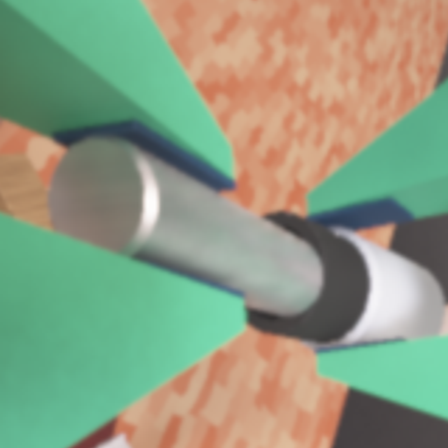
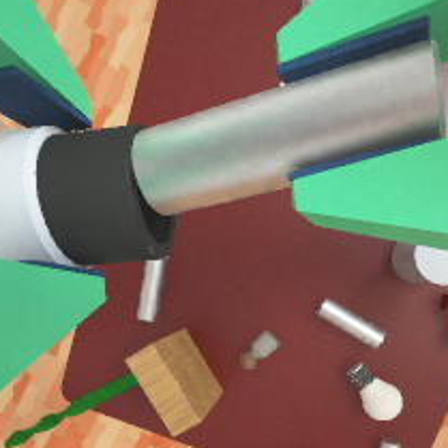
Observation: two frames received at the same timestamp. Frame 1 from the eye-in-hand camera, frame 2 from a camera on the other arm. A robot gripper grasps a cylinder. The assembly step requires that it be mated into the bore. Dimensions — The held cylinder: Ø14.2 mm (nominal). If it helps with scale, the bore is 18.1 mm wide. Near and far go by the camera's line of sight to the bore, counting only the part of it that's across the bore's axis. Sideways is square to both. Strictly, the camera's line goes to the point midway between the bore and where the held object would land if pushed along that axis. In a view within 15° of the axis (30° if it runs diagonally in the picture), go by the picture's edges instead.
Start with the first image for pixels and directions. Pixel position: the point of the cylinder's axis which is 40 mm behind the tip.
(138, 216)
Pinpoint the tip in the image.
(288, 277)
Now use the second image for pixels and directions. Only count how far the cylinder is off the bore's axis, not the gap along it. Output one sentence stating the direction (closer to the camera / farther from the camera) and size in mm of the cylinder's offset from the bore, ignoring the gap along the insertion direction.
The cylinder is 3.9 mm closer to the camera.
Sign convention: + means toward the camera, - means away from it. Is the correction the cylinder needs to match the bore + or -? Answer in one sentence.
The correction is -.
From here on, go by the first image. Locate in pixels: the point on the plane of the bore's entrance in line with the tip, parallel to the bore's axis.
(294, 279)
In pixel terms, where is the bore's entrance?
(274, 272)
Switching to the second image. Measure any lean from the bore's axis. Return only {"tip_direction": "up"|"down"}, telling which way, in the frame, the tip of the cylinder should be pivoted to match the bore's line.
{"tip_direction": "up"}
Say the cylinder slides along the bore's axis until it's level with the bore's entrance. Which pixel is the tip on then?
(145, 175)
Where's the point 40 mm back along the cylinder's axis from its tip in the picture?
(390, 110)
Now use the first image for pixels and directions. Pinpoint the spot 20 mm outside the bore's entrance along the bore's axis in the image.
(190, 244)
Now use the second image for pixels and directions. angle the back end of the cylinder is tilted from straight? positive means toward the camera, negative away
+11°
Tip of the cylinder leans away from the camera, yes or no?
Yes
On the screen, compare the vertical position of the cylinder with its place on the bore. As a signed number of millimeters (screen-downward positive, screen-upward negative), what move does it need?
+3.3 mm
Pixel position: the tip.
(153, 175)
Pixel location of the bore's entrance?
(155, 194)
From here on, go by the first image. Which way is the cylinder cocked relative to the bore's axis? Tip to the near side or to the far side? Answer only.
Far side
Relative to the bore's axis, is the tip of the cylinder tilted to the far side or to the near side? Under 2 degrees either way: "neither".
Far side
